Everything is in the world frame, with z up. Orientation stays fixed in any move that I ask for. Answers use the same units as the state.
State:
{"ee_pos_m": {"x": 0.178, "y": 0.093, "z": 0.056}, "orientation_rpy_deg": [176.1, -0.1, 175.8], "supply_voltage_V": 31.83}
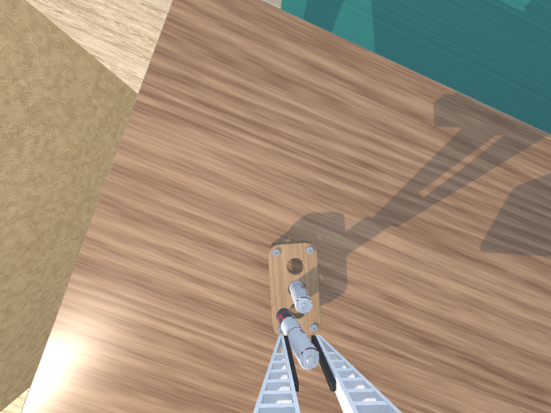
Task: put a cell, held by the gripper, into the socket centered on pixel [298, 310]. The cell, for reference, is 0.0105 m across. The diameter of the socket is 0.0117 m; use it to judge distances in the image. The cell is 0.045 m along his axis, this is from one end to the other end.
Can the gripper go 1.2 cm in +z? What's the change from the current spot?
{"x": 0.000, "y": 0.000, "z": 0.012}
